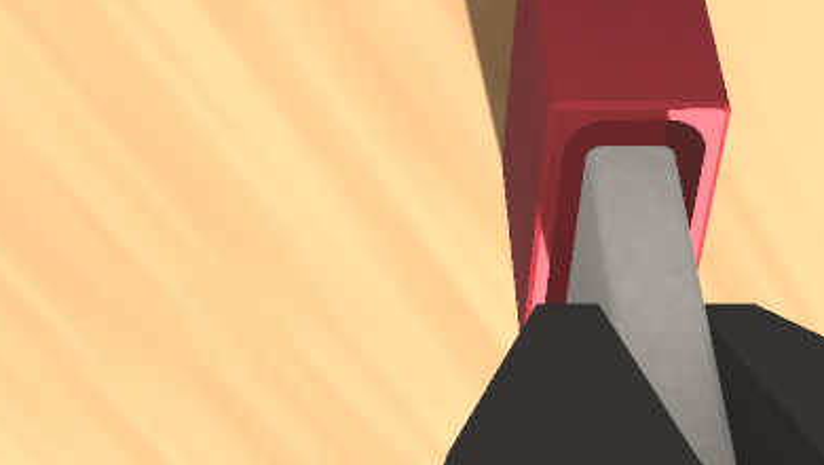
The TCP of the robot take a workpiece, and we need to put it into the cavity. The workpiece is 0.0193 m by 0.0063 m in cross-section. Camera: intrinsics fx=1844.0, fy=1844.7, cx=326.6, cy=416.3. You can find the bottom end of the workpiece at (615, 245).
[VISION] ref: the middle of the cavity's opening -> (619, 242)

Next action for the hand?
It's lined up and straight, so slide it straight in.
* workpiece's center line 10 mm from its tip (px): (631, 342)
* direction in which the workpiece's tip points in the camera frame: [0.00, -0.74, 0.67]
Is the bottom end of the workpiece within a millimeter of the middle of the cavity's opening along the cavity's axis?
yes
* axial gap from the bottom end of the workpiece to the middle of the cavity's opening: 0.2 mm
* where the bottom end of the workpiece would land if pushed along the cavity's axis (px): (615, 244)
